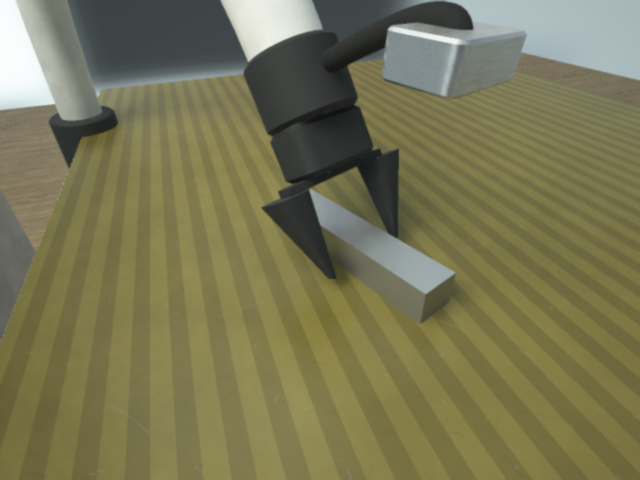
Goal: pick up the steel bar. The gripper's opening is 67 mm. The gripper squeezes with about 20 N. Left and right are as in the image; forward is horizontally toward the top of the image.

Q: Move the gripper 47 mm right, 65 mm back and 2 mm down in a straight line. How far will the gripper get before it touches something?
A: All the way
